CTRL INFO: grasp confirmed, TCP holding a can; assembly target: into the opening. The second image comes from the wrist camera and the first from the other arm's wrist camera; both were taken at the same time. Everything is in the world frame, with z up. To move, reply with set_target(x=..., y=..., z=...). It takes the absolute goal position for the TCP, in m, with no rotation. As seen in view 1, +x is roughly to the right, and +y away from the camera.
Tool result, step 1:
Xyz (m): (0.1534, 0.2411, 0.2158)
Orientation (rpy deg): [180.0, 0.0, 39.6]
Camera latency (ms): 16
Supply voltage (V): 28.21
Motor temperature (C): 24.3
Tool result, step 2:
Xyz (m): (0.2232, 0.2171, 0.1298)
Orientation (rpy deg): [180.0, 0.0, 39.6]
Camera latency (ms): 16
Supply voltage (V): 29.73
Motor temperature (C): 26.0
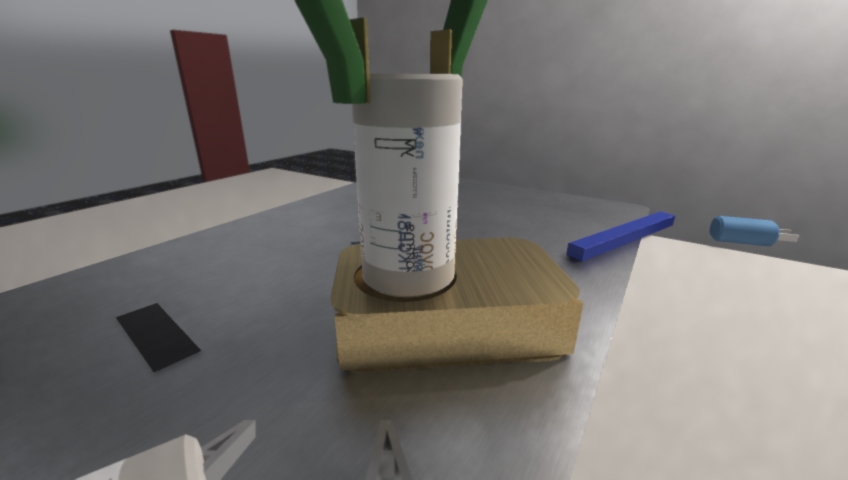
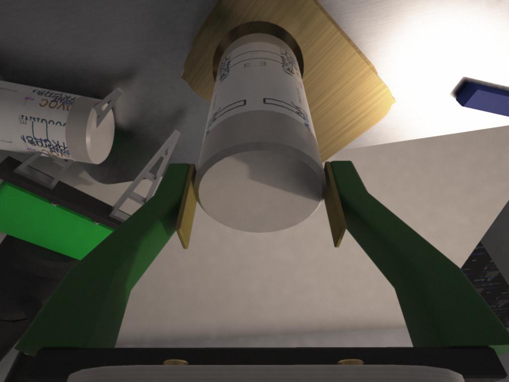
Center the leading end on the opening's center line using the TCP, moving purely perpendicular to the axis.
set_target(x=0.2216, y=0.2186, z=0.1298)
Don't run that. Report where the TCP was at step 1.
(0.1534, 0.2411, 0.2158)
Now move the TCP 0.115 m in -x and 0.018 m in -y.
set_target(x=0.1082, y=0.1991, z=0.1298)
